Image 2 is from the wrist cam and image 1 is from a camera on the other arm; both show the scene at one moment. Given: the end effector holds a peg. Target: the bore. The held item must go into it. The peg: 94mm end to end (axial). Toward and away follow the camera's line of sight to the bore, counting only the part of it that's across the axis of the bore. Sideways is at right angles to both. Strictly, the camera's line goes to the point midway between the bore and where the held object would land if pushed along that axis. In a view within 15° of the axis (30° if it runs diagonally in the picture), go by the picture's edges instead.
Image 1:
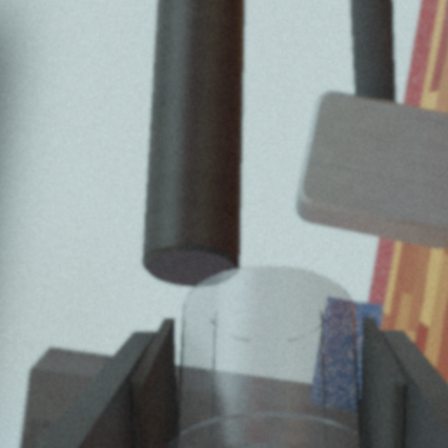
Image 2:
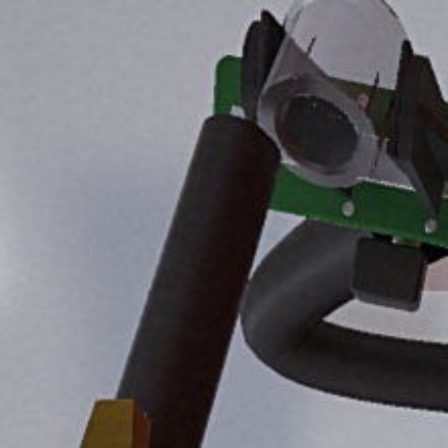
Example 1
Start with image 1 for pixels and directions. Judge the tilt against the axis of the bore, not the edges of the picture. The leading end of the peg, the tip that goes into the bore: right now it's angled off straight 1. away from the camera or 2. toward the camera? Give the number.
1

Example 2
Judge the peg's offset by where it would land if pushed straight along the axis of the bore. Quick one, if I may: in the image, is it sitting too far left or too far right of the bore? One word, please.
left

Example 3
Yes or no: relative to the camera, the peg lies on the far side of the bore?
Yes
